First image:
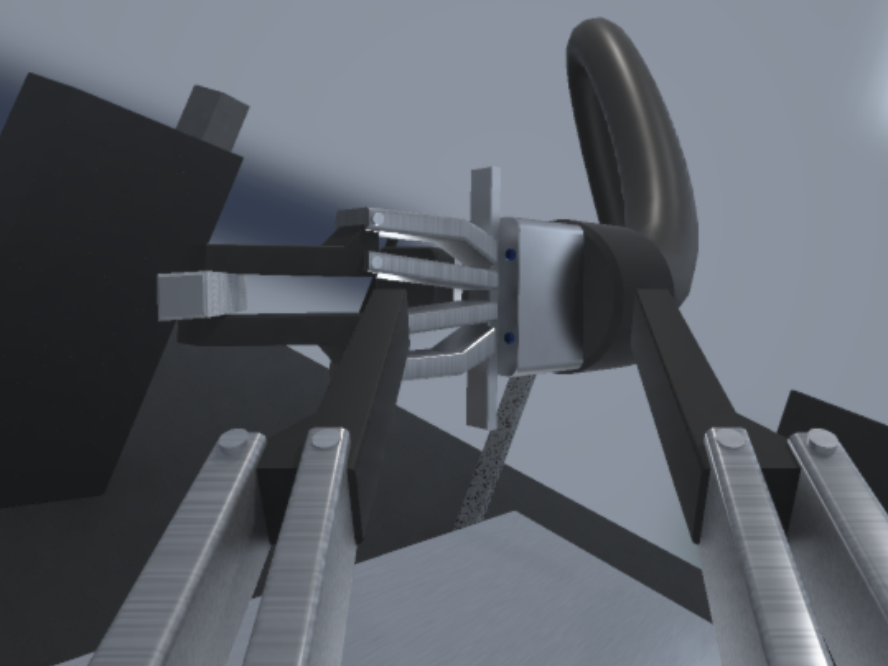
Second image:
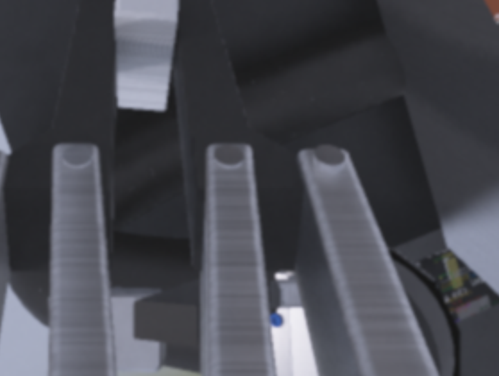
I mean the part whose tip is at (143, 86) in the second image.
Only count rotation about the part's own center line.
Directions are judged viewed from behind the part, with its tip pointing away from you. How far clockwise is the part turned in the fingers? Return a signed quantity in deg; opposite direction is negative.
+5
